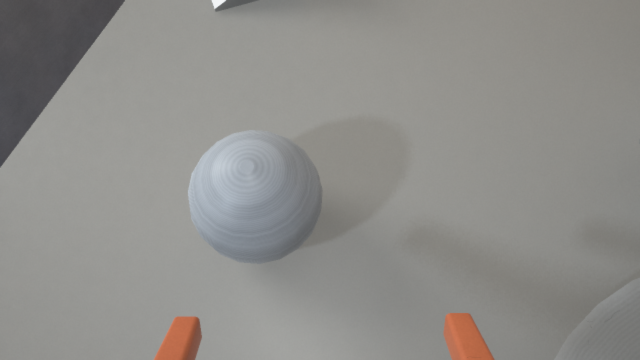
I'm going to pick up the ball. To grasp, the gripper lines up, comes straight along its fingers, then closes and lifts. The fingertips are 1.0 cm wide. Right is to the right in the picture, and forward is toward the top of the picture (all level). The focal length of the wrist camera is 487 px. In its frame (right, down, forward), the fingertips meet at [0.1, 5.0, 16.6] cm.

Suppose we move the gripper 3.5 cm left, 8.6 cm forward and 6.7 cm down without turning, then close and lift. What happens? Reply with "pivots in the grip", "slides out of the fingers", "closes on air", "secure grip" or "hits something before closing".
secure grip

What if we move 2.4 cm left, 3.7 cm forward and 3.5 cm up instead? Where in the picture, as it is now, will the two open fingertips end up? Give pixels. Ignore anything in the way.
[109, 187] and [378, 184]

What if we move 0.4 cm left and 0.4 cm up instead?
[185, 326] and [435, 323]

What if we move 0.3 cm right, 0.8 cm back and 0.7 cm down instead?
[212, 354] and [451, 351]

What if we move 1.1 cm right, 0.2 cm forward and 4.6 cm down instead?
[251, 339] and [445, 337]

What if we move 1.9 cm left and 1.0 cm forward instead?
[149, 299] and [386, 296]

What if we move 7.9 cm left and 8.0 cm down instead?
[78, 353] and [247, 351]

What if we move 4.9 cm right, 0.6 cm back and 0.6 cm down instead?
[345, 347] and [585, 344]
